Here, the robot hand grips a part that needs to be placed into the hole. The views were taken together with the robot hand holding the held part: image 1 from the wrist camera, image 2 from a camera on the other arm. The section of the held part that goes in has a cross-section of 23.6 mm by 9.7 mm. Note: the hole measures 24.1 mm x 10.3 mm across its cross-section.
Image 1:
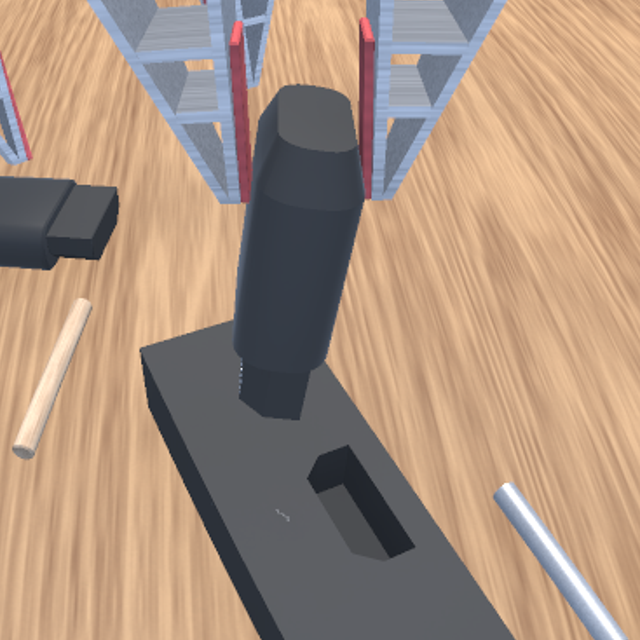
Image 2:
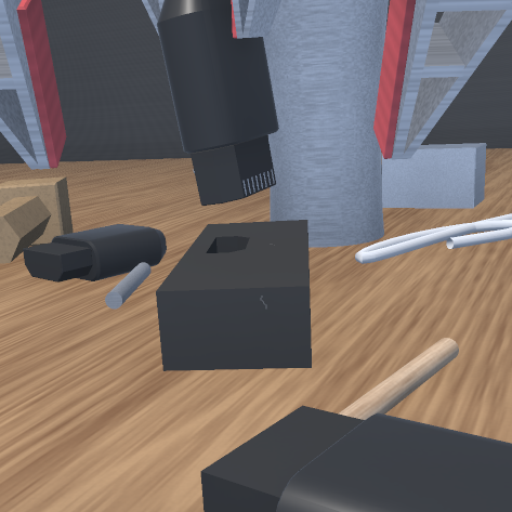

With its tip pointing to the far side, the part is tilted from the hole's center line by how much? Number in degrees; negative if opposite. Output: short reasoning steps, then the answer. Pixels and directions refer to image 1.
Tip at x=269, y=368
30 mm back along its center line: x=296, y=218
If it were straight, that would be at x=272, y=224
The difference has a component of 9.8 px to the far side
At about 4.09 px/mm, that's 9.8 / 4.09 = 2.4 mm
Its top leans asin(2.4 / 30) = 5° that way, so its tip points to the near side
Answer: -5

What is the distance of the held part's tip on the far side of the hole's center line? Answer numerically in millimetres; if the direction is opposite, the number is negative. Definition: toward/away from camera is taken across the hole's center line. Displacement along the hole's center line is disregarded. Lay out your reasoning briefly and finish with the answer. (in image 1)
Image 1: tip at x=269, y=368, hole at x=355, y=504
Image 2: tip at x=243, y=193, hole at x=229, y=244
Let g be the gap along the axis, d the offset away from image 1's camera, and s the offset to the right in image 1
s ≈ -16.5 mm
In image 1 it looks 20.1 mm out along the axis: 0.56 g + 0.82 d + 0.09 s = 20.1
In image 2 it looks 12.0 mm out along the axis: 0.98 g - 0.15 d + 0.11 s = 12.0
Solving: g = 16.4 mm, d = 15.1 mm
Answer: +15.1

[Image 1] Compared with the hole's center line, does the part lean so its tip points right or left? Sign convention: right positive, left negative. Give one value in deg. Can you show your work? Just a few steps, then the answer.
Tip at x=269, y=368
30 mm back along its center line: x=296, y=218
If it were straight, that would be at x=272, y=224
The difference has a component of 23.0 px right
At about 6.92 px/mm, that's 23.0 / 6.92 = 3.3 mm
Its top leans asin(3.3 / 30) = 6° that way, so its tip points left
Answer: -6

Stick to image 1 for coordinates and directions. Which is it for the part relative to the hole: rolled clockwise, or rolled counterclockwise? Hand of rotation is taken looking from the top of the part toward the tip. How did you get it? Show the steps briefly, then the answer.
Across its tip, its midline runs from x=240, y=365 to x=297, y=371
Matched to the hole, that would run from x=243, y=374 to x=295, y=362
So it's rolled about 25° clockwise
Answer: Clockwise
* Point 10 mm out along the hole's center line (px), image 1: x=360, y=470
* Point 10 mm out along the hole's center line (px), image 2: x=227, y=208
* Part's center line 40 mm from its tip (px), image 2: x=210, y=20
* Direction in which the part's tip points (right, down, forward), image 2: [0.20, 0.94, 0.28]
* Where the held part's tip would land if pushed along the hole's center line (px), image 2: x=247, y=259
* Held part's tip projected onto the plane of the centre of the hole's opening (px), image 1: x=268, y=428
